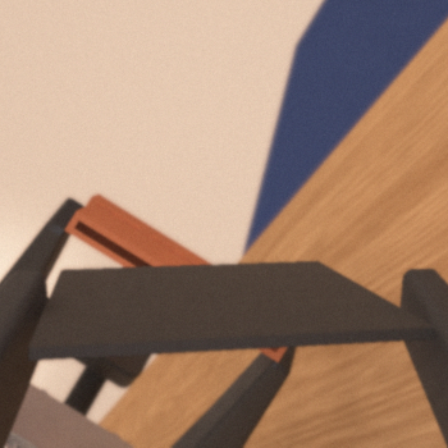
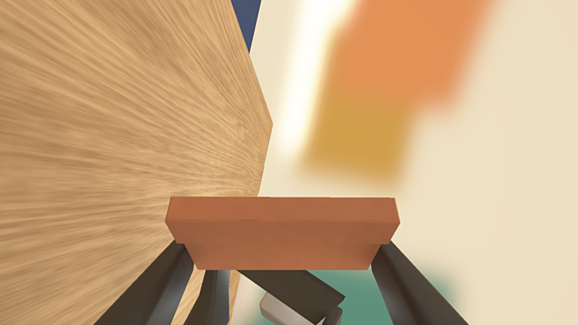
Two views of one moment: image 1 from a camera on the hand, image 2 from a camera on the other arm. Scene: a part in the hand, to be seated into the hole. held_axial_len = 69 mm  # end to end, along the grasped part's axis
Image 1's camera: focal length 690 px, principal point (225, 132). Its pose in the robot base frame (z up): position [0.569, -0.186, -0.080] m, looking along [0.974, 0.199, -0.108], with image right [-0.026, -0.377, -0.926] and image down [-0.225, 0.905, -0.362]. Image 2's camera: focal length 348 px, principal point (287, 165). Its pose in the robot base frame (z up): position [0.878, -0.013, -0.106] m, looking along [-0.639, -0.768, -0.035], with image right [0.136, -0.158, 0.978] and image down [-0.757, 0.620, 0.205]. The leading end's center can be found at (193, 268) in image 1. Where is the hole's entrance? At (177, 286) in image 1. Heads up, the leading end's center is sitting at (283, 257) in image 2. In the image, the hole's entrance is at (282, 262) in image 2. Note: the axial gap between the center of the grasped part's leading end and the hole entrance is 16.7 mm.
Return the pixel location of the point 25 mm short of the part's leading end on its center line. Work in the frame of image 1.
(205, 288)

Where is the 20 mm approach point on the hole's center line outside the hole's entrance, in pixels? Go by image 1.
(175, 302)

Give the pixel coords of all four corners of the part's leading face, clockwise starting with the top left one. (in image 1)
(63, 268), (315, 260), (315, 268), (63, 277)

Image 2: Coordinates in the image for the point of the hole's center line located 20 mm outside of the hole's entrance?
(282, 278)

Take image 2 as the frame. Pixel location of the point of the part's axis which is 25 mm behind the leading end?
(278, 272)

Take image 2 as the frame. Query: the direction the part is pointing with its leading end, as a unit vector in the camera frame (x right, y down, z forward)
[0.12, -0.55, -0.83]

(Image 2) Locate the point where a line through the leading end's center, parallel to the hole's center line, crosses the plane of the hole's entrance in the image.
(283, 242)

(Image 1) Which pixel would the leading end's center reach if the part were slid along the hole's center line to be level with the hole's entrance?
(193, 258)

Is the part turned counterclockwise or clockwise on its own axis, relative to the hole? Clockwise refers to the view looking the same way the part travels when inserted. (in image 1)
Counterclockwise

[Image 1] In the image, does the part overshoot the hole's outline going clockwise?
No.

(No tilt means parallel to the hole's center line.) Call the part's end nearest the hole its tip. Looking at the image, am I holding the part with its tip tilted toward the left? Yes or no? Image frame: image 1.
Yes

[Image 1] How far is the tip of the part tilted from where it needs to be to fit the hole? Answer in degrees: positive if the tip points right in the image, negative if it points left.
-7.2°

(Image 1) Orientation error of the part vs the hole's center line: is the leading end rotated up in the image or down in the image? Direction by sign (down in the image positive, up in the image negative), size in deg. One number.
-0.3

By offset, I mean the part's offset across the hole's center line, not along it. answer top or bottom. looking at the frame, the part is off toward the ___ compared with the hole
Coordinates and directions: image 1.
top

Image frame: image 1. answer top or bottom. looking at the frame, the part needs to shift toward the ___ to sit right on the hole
bottom

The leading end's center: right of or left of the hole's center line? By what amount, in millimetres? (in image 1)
Right, 5 mm
